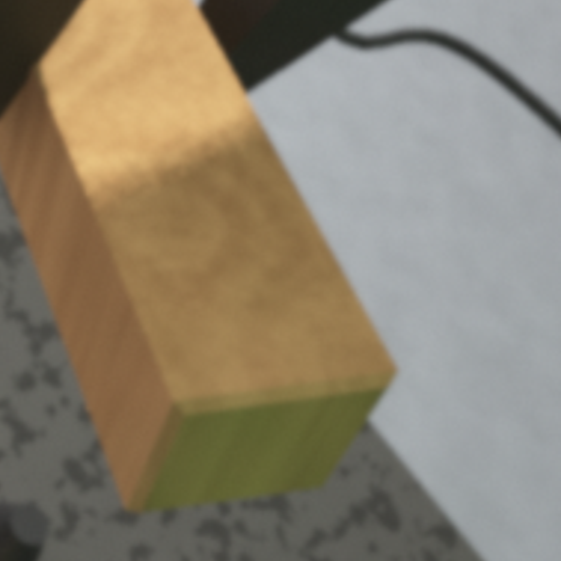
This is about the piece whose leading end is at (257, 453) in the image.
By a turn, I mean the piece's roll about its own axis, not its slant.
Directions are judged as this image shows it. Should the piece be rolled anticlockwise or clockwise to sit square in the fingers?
clockwise

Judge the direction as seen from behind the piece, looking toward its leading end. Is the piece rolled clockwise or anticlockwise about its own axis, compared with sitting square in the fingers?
clockwise

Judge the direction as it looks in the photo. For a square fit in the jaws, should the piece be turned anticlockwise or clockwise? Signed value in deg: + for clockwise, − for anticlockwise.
16

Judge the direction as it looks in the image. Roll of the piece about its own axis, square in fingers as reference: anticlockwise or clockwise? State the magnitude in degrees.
anticlockwise, 16°
